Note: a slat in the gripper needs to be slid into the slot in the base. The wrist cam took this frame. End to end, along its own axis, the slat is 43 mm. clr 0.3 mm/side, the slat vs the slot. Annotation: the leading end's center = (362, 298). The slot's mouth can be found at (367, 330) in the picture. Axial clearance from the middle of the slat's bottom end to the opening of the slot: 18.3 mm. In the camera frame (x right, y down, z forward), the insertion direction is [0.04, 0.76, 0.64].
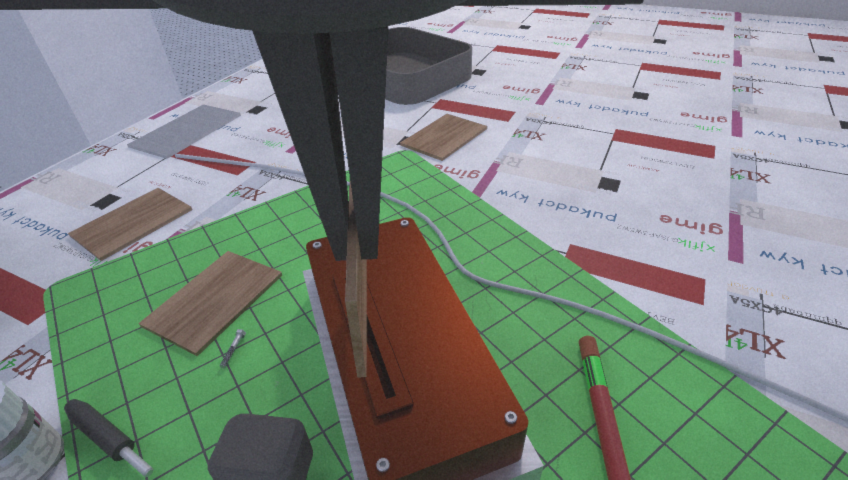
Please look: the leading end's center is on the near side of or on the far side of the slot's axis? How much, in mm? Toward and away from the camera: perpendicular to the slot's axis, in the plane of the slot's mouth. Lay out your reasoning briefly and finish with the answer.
Leading end at (362, 298), slot at (367, 330)
Gap along the axis ≈ 18.3 mm
Pushed straight in, it lands at (367, 329)
Its miss has a component of 0.0 px to the far side
Scale that way ≈ 1.92 px/mm
Offset = 0.0 / 1.92 = 0.0 mm
=> 0.0 mm
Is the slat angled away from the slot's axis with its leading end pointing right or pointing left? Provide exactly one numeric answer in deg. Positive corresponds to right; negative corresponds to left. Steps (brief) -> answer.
Leading end at (362, 298)
30 mm back along its center line: (356, 245)
If it were straight, that would be at (352, 237)
The difference has a component of 2.8 px right
At about 3.0 px/mm, that's 2.8 / 3.0 = 0.9 mm
Its rear end leans asin(0.9 / 30) = 2° that way, so its leading end points left
=> -2
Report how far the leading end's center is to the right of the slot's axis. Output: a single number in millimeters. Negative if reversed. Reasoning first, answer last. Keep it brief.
Leading end at (362, 298), slot at (367, 330)
Gap along the axis ≈ 18.3 mm
Pushed straight in, it lands at (367, 329)
Its miss has a component of 0.3 px right
Scale that way ≈ 2.51 px/mm
Offset = 0.3 / 2.51 = 0.1 mm
=> 0.1
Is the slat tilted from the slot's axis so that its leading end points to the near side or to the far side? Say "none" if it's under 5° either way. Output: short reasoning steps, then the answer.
If it were straight, the slat would be seen about 44° from end-on
It's seen about 36° from end-on
Its rear end leans 44 - 36 = 8° to the near side, so its leading end points to the far side
=> Far side
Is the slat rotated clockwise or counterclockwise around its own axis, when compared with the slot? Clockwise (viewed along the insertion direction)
Clockwise
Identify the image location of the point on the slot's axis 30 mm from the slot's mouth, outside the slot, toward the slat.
(358, 276)
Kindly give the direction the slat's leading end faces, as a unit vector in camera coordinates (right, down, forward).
[-0.02, 0.68, 0.73]
